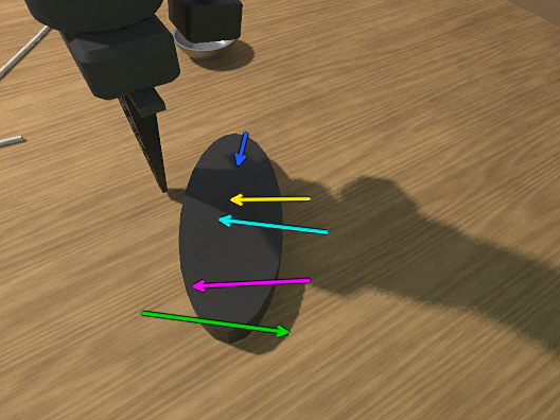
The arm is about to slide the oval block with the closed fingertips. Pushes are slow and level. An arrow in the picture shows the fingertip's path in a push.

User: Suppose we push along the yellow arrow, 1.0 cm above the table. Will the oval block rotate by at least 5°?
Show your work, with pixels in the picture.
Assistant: The push goes from [309, 198] to [232, 199].
In the picture, it goes mostly left.
The center of mass is at [233, 222].
The push's line passes above the center of mass.
Pushing left, above the center of mass, turns it counterclockwise.
Answer: Yes.
